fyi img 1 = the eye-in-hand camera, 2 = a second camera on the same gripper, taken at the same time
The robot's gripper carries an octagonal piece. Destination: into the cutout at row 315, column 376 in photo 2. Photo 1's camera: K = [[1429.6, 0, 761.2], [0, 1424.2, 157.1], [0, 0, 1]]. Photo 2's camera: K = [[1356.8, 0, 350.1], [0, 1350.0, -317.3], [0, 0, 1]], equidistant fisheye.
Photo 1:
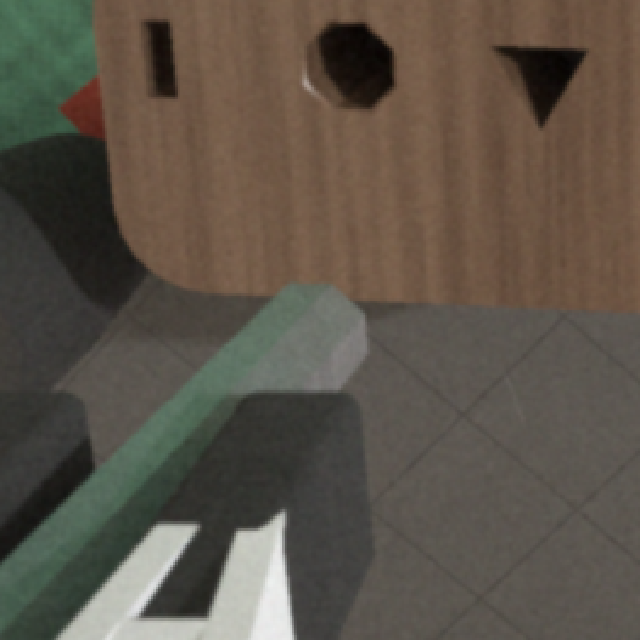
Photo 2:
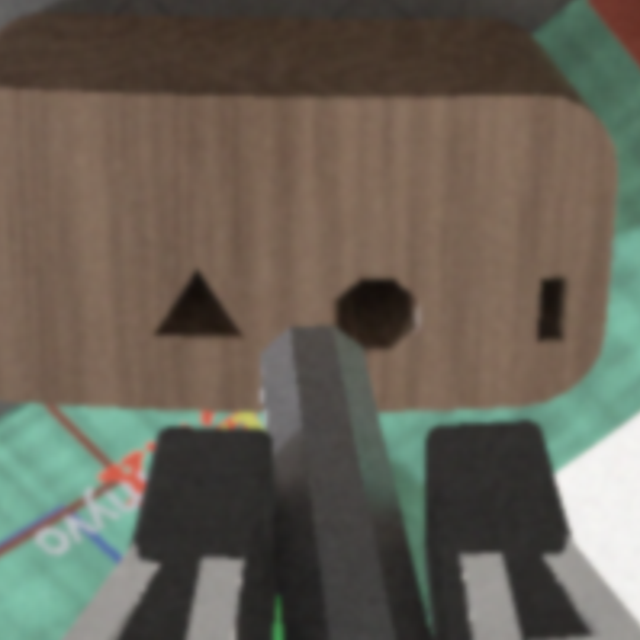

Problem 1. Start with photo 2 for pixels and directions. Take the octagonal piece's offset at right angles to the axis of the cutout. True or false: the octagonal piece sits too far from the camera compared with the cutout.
False
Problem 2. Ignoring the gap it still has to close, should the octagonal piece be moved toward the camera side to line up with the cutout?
No
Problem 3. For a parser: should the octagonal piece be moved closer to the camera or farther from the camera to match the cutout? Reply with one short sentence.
It should be moved farther from the camera.
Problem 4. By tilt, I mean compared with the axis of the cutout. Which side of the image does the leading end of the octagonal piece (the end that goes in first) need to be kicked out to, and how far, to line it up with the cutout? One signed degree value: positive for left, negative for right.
-2°
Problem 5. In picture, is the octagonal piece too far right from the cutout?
No
